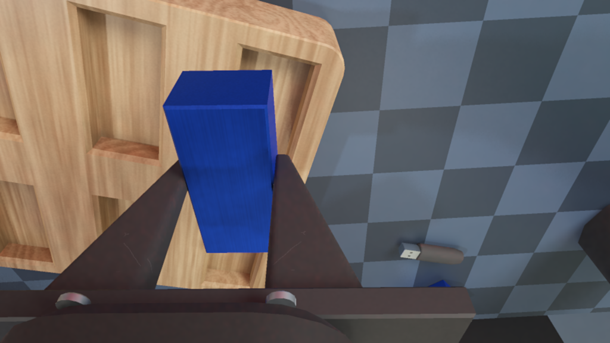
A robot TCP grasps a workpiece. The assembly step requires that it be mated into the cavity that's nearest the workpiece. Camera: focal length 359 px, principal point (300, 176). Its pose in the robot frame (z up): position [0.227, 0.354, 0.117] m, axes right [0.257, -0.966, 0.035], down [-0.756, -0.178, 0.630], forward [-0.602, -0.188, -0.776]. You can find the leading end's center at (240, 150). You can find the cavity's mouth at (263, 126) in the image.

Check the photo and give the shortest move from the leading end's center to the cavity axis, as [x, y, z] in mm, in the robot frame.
[-8.3, -8.2, 0.0]
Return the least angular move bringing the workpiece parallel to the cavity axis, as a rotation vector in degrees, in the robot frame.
[1, 2, 0]
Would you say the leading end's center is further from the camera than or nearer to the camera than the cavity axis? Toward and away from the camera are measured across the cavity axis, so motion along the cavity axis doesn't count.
nearer
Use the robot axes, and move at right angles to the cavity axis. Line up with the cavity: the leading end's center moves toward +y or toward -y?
-y
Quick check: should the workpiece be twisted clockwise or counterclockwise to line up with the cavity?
clockwise
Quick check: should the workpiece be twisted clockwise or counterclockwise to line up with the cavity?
clockwise
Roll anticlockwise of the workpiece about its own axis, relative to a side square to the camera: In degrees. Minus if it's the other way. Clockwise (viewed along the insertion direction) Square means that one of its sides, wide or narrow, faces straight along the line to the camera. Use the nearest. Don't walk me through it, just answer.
16
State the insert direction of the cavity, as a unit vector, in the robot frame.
[0.00, 0.00, -1.00]
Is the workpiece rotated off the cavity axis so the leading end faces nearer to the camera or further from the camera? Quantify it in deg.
nearer, 2°
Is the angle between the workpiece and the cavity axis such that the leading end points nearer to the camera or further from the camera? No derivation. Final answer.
nearer
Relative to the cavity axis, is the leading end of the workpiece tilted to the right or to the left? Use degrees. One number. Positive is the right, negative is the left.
2
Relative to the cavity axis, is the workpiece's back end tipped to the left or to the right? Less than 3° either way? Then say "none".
none
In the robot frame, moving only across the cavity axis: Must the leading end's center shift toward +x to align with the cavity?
no
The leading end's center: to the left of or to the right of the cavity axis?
left
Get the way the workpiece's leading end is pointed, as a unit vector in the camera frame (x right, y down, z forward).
[0.00, -0.65, 0.76]
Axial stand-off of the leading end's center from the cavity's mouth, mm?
32 mm
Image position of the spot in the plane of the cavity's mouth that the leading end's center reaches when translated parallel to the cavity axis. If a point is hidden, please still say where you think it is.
(247, 104)
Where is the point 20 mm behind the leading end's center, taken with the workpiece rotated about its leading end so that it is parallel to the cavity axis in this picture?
(233, 190)
